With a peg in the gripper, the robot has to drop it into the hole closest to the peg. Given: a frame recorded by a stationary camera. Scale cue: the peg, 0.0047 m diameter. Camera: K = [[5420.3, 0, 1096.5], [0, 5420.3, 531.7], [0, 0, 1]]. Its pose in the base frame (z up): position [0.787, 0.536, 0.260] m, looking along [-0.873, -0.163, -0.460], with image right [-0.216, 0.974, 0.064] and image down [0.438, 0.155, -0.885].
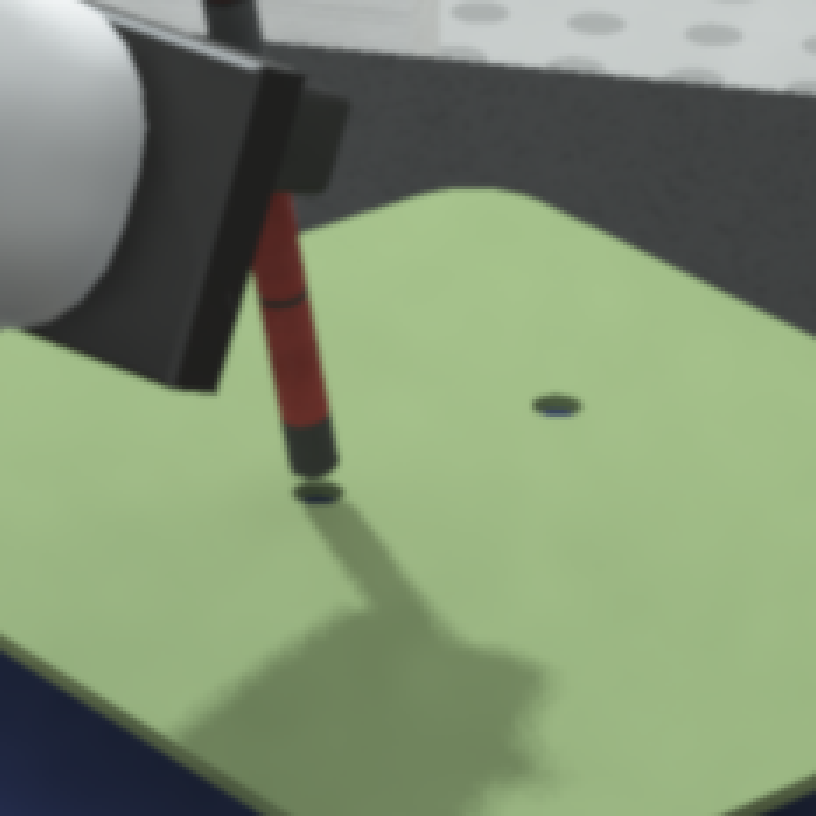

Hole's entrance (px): (318, 492)

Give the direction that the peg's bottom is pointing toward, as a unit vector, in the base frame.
[-0.21, 0.08, -0.98]
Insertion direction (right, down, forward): [-0.06, 0.89, 0.46]
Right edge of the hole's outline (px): (344, 492)
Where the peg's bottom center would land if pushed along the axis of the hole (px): (315, 497)
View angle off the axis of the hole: 63°
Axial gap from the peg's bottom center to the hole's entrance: 3 mm

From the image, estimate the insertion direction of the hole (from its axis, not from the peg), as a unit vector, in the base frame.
[0.00, 0.00, -1.00]

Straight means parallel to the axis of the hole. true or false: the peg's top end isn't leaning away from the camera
true

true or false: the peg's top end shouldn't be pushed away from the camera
false
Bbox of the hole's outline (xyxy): [291, 480, 344, 504]
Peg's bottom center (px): (315, 470)
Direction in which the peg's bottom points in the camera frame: [0.06, 0.78, 0.62]
